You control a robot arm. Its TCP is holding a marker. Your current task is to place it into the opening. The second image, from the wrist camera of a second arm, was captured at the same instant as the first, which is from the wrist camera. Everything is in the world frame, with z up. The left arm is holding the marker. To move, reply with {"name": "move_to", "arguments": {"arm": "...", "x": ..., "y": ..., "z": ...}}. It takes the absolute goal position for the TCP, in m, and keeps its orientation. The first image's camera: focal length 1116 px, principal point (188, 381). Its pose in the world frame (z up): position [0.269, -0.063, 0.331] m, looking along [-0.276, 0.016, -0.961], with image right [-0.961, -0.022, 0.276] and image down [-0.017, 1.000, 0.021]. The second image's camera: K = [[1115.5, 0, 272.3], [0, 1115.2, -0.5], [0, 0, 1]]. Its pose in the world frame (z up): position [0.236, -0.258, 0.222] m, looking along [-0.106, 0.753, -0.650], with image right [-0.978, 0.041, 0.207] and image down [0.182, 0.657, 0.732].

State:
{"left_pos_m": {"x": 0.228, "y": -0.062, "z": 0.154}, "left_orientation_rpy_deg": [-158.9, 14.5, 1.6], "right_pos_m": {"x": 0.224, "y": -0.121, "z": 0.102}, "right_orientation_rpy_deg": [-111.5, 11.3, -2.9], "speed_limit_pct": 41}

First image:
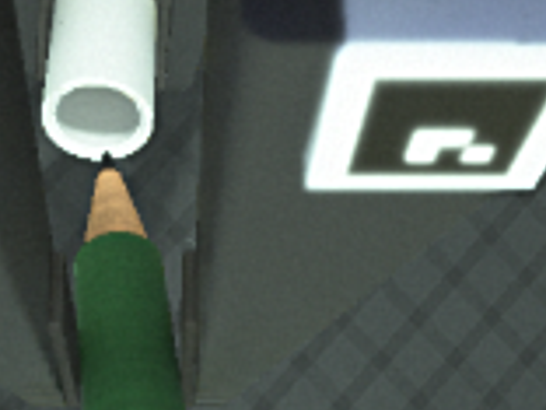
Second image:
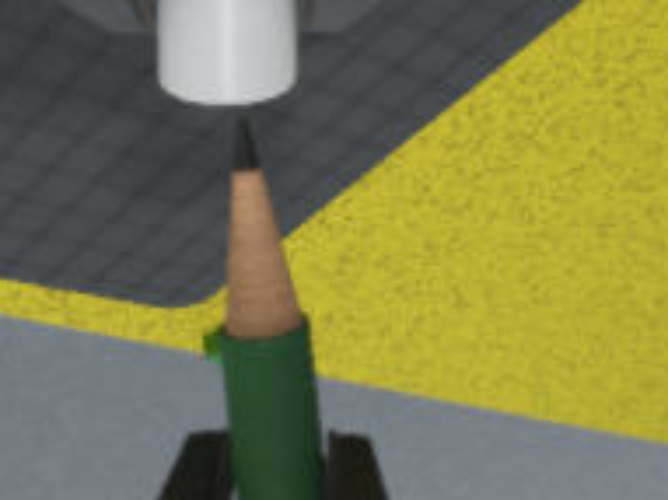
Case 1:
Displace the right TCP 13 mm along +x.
{"name": "move_to", "arguments": {"arm": "right", "x": 0.237, "y": -0.121, "z": 0.102}}
